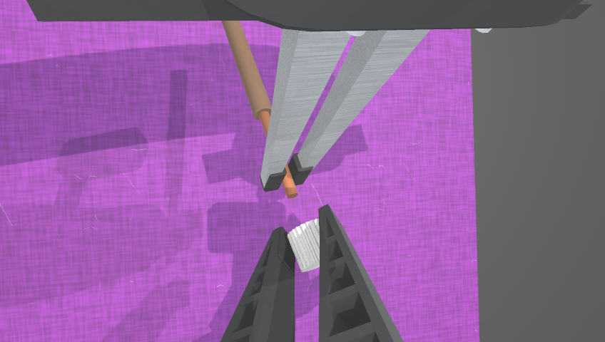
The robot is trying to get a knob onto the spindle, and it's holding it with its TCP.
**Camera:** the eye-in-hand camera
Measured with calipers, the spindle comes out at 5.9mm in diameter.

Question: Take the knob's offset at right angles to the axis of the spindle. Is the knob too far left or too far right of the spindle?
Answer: right
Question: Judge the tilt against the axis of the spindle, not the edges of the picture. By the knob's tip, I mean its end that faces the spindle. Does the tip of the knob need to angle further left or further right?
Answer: Further right
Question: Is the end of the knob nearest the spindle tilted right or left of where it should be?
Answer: left
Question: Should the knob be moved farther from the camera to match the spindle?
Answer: No
